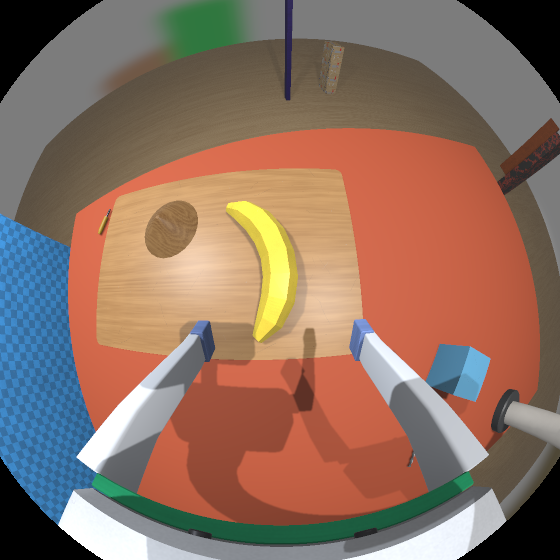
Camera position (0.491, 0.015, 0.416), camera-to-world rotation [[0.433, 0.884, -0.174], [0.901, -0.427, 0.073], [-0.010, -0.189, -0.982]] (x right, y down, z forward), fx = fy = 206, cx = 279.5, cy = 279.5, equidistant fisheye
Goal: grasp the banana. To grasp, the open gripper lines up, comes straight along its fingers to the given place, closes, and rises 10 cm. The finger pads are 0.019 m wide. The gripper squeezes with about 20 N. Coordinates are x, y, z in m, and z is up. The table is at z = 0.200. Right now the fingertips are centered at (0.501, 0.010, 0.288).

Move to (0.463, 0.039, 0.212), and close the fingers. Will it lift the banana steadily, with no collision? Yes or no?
Yes

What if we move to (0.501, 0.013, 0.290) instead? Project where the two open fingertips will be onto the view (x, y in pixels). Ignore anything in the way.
(215, 333) and (356, 332)

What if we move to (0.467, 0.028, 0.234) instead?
(234, 288) and (332, 287)

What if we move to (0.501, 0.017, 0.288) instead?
(221, 331) and (359, 329)

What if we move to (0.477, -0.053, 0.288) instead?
(133, 335) and (245, 345)
